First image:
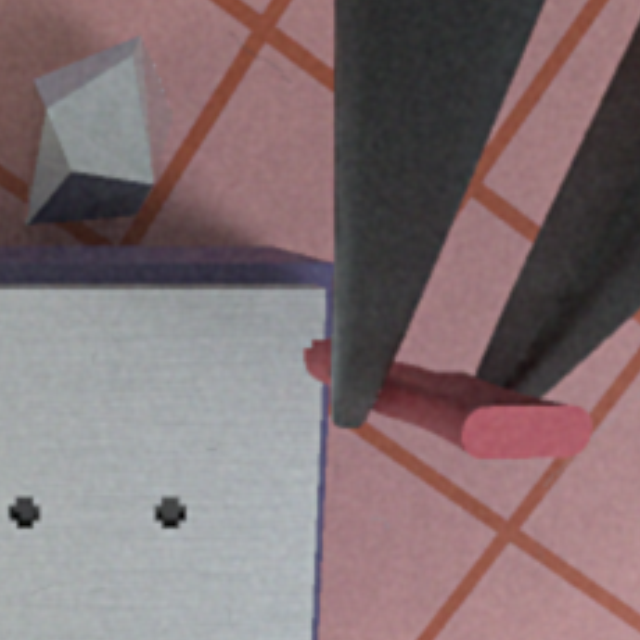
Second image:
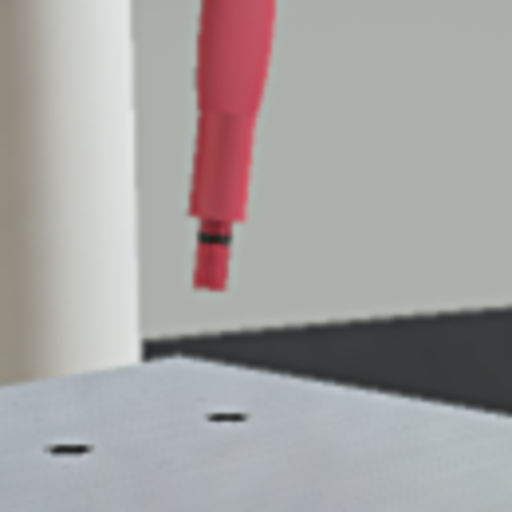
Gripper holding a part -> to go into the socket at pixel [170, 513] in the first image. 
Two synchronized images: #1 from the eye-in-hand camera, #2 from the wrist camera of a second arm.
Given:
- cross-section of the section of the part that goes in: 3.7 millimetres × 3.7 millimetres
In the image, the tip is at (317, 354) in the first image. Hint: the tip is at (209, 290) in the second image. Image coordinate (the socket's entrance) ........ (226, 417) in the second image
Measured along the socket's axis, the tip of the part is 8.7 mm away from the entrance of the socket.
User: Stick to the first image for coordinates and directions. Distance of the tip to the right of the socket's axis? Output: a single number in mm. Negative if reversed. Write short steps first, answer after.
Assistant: Tip at (317, 354), socket at (170, 513)
Gap along the axis ≈ 8.7 mm
Pushed straight in, it lands at (309, 348)
Its miss has a component of 135.8 px to the right
Scale that way ≈ 7.51 px/mm
Offset = 135.8 / 7.51 = 18.1 mm
Answer: 18.1

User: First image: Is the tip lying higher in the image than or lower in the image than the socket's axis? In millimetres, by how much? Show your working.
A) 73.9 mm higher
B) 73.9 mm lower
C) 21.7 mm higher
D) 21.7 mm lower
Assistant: Tip at (317, 354), socket at (170, 513)
Gap along the axis ≈ 8.7 mm
Pushed straight in, it lands at (309, 348)
Its miss has a component of 164.9 px toward the top of the picture
Scale that way ≈ 7.61 px/mm
Offset = 164.9 / 7.61 = 21.7 mm
Answer: C

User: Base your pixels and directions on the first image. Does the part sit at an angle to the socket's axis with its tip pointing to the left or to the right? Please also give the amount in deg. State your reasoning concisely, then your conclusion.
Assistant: Tip at (317, 354)
50 mm back along its center line: (457, 406)
If it were straight, that would be at (379, 406)
The difference has a component of 78.7 px to the right
At about 10.97 px/mm, that's 78.7 / 10.97 = 7.2 mm
Its back end leans asin(7.2 / 50) = 8° that way, so its tip points to the left
Answer: 8° left

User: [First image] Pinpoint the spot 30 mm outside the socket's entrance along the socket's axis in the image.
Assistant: (174, 565)

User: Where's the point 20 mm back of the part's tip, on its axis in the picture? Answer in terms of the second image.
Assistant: (227, 111)

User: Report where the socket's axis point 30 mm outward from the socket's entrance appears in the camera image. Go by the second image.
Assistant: (226, 109)

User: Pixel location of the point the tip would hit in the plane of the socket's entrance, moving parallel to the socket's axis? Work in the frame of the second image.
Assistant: (209, 366)
